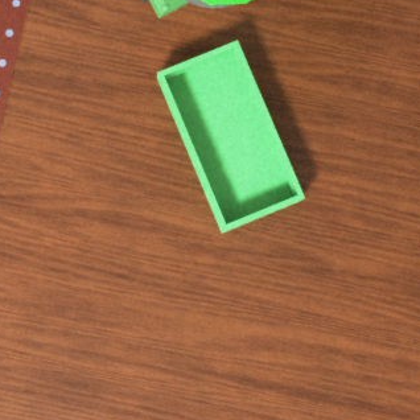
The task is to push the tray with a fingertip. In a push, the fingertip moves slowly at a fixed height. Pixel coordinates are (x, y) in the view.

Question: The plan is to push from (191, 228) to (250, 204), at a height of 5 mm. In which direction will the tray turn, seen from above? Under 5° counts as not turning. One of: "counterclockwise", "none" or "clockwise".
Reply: counterclockwise
